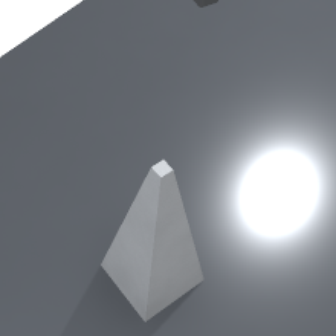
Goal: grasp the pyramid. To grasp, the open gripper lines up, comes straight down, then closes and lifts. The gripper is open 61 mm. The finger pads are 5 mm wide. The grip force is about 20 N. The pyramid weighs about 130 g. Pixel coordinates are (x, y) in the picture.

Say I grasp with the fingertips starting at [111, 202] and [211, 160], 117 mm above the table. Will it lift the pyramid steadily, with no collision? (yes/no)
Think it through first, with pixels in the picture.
Way in: clear.
The fingers overlap it by 14 mm from their tips.
Width at the pads: 13 mm
Once gripped, the pads press on it about 10° from head-on.
Weight: about 130 g
Center of mass: [154, 248], 1 mm horizontally from the middle of where it's gripped
The pads can hold that.
Answer: yes
